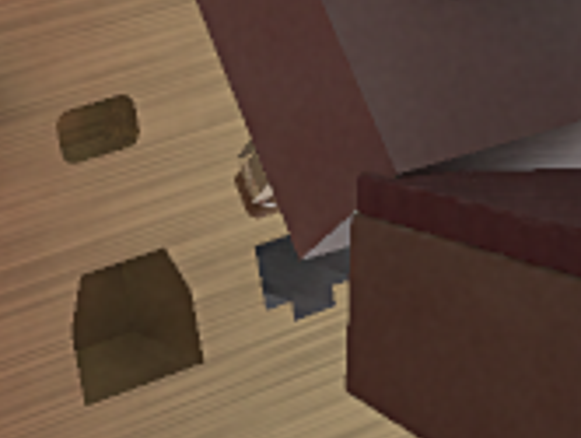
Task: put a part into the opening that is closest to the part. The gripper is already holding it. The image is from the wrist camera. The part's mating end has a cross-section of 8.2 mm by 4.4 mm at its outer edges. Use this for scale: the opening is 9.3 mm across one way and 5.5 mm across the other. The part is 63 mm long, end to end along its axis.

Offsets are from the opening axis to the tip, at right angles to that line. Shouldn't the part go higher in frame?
Yes

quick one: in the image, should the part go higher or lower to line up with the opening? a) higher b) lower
a

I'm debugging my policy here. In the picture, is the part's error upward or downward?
Downward

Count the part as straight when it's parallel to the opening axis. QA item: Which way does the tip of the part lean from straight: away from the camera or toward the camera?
The tip leans 27.8° away from the camera.

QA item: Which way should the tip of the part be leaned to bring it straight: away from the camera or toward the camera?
The tip should be leaned 27.8° toward the camera.

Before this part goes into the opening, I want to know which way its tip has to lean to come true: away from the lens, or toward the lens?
Toward the lens

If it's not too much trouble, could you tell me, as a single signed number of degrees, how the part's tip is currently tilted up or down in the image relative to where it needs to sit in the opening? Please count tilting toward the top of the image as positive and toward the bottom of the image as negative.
-18.2°

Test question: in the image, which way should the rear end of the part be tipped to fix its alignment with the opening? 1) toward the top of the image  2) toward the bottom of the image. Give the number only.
2

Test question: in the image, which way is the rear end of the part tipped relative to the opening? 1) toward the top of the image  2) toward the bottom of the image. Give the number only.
1

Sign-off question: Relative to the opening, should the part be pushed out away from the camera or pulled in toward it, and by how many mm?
In toward the camera, 4.2 mm

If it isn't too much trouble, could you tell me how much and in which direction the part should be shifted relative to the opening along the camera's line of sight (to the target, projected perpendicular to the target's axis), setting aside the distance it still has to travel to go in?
4.2 mm toward the camera

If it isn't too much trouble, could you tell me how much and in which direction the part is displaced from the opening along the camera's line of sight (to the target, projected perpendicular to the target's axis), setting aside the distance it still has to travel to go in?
4.2 mm away from the camera
